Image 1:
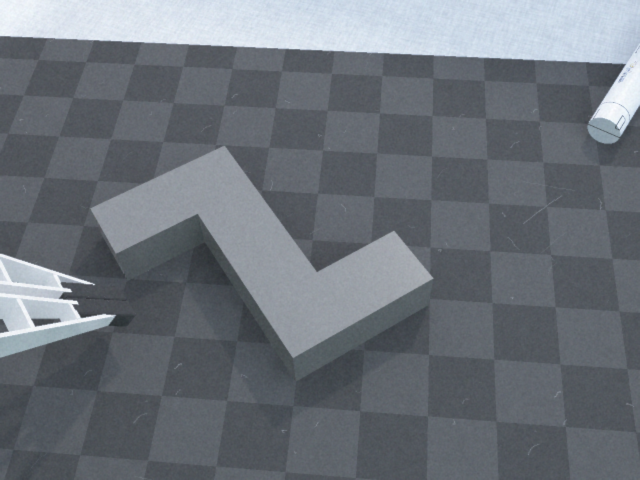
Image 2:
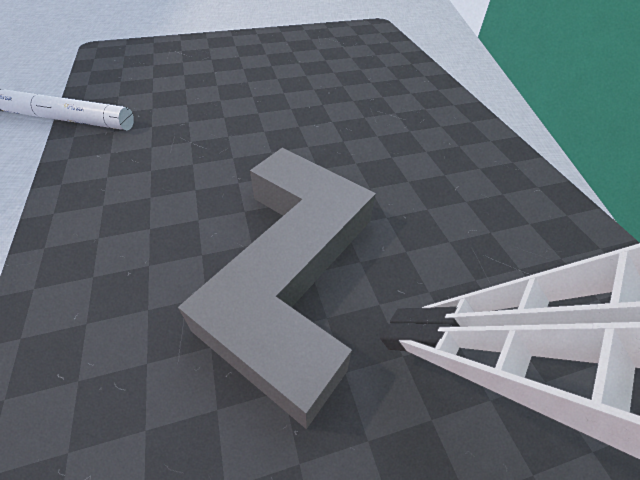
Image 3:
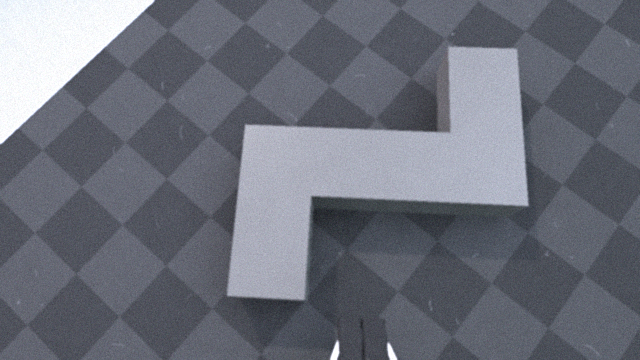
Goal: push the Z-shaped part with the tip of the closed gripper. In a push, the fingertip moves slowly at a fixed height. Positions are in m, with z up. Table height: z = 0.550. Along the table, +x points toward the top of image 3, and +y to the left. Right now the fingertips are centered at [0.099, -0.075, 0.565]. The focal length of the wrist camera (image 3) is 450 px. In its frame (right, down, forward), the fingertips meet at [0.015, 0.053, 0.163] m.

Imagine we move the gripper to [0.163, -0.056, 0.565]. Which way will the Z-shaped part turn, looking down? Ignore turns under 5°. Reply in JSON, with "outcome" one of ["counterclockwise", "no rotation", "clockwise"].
{"outcome": "clockwise"}
